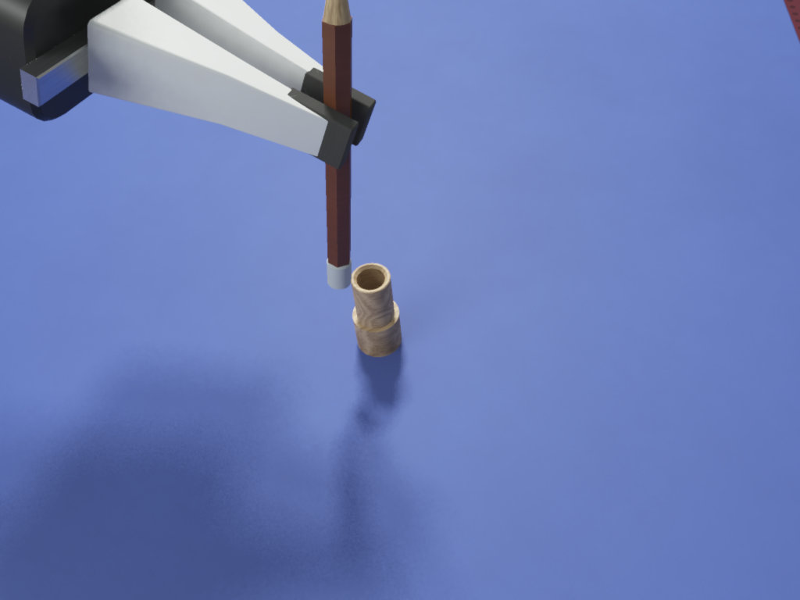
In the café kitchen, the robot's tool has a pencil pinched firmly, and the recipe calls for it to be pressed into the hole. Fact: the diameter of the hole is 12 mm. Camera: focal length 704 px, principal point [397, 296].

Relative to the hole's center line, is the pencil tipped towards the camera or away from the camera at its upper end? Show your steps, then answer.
Lower end at [339, 282]
50 mm back along its center line: [338, 183]
If it were straight, that would be at [320, 190]
The difference has a component of 5.2 px away from the camera
At about 1.87 px/mm, that's 5.2 / 1.87 = 2.8 mm
Its upper end leans asin(2.8 / 50) = 3° that way, so its lower end points towards the camera
Answer: Away
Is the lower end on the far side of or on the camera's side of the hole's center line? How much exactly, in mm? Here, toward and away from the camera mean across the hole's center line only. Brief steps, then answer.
Lower end at [339, 282], hole at [370, 277]
Gap along the axis ≈ 4.7 mm
Pushed straight in, it lands at [340, 290]
Its miss has a component of 7.7 px towards the camera
Scale that way ≈ 1.82 px/mm
Offset = 7.7 / 1.82 = 4.2 mm
Answer: 4.2 mm to the camera's side
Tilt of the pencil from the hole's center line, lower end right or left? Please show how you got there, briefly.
Lower end at [339, 282]
50 mm back along its center line: [338, 183]
If it were straight, that would be at [320, 190]
The difference has a component of 18.5 px right
At about 2.83 px/mm, that's 18.5 / 2.83 = 6.5 mm
Its upper end leans asin(6.5 / 50) = 7° that way, so its lower end points left
Answer: Left
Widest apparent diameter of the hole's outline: 29 px
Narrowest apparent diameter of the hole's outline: 21 px
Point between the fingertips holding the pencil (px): [358, 135]
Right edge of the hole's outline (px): [384, 274]
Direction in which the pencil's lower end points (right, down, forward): [-0.05, 0.69, 0.72]
